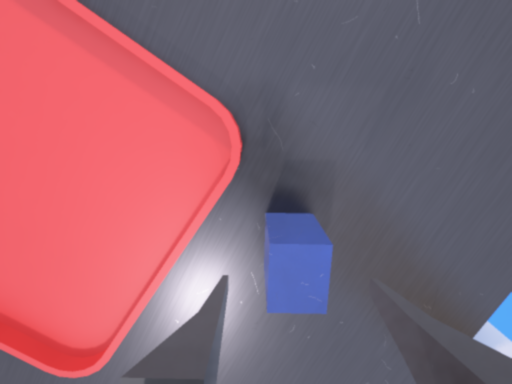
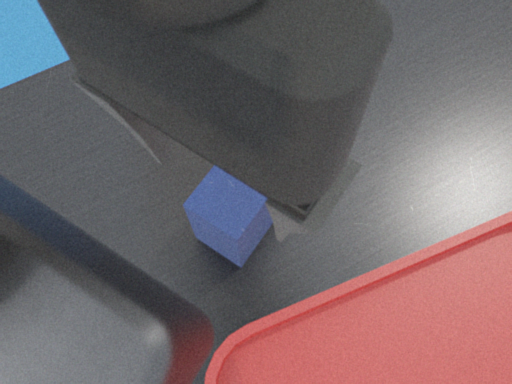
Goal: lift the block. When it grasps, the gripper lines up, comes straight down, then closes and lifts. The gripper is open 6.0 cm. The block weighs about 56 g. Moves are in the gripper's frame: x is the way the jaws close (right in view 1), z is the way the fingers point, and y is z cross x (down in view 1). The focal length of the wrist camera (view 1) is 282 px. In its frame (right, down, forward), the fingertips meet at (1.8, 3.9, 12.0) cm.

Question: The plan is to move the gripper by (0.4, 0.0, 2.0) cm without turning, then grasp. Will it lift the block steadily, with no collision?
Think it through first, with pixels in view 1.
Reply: Open fingertips: (240, 259) and (361, 263)
Their height above the table: 5.3 cm
Way in: clear.
Between the pads: nothing. They close 0.4 cm short of it.
Answer: No.
